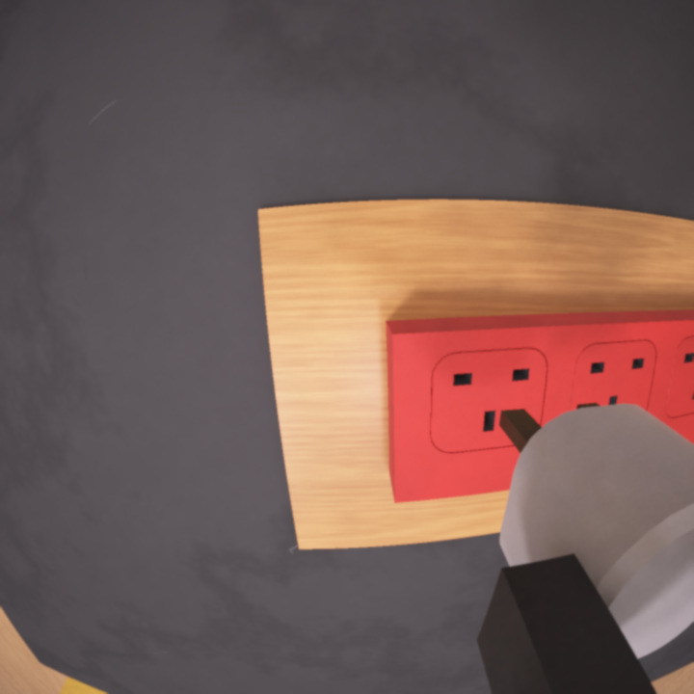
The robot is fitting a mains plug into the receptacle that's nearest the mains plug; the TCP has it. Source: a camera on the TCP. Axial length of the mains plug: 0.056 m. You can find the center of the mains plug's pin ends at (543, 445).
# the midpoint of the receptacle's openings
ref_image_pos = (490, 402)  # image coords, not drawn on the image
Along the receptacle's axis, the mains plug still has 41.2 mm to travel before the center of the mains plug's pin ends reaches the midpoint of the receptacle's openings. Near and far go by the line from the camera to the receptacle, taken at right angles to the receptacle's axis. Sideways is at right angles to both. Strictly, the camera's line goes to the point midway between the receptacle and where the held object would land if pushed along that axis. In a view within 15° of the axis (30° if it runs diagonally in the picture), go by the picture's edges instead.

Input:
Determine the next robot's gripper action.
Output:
Turn the mains plug 2 degrees anticlockwise, as seen from its tail end. Shift the mains plug 3 mm to the left and 4 mm further from the camera. Then guide it straight in.
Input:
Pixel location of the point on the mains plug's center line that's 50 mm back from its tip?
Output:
(652, 581)
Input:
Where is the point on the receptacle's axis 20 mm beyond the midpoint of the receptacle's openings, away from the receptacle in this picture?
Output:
(511, 427)
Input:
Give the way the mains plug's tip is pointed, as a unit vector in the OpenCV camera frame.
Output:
[0.00, -0.27, 0.96]
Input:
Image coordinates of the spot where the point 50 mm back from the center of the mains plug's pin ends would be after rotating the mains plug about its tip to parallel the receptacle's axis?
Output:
(653, 579)
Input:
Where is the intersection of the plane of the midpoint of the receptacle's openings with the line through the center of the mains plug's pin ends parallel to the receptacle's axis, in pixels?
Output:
(492, 389)
